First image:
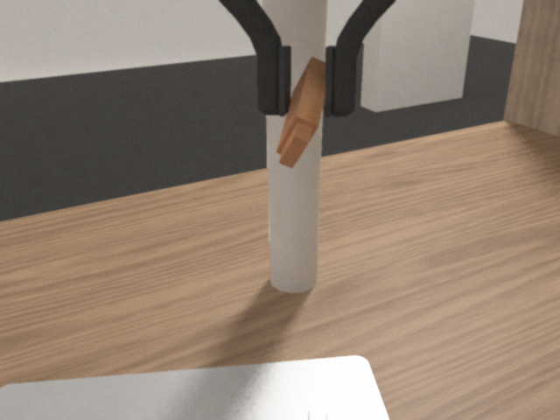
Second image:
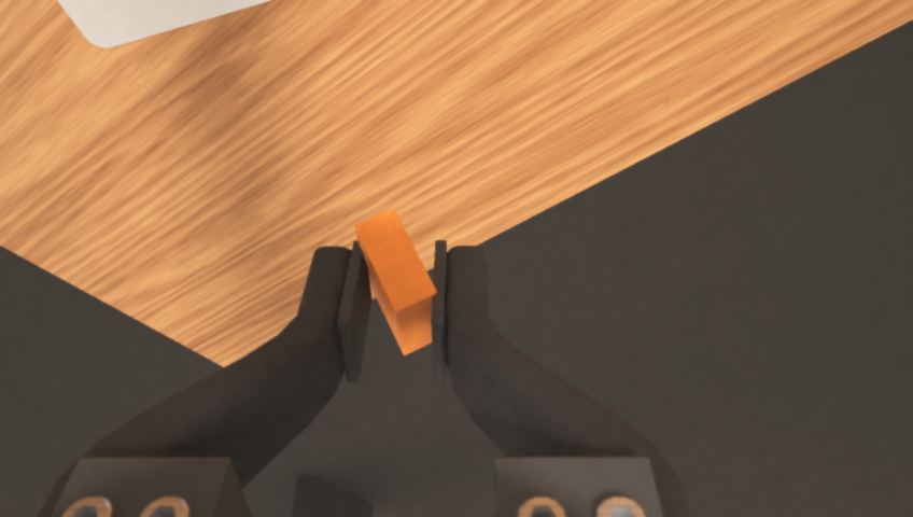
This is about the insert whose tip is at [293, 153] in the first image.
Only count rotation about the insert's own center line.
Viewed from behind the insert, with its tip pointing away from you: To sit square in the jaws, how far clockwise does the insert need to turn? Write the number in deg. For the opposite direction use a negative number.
26
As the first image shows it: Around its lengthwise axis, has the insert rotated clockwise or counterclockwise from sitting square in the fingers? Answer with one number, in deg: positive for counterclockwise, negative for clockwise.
-26
